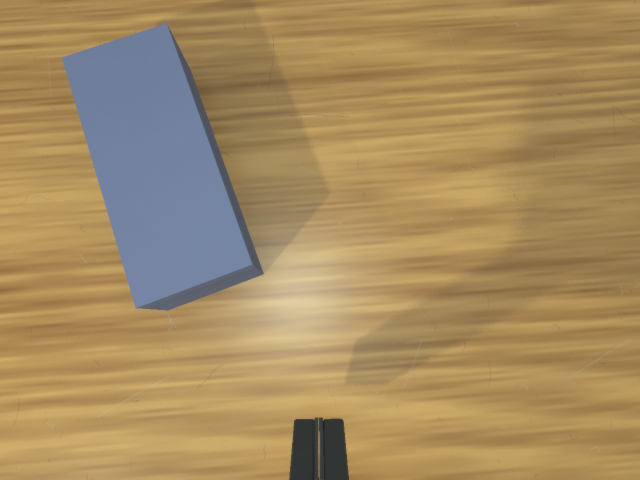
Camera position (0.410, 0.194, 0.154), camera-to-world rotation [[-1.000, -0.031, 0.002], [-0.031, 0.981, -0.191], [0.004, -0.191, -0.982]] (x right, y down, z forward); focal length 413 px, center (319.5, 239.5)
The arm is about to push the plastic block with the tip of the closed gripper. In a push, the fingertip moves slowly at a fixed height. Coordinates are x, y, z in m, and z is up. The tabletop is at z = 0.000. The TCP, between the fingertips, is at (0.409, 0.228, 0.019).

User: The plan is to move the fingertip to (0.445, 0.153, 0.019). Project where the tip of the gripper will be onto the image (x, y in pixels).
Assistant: (218, 194)

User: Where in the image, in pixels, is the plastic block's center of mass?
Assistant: (167, 170)

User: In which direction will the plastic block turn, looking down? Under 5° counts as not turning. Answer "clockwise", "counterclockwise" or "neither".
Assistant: counterclockwise
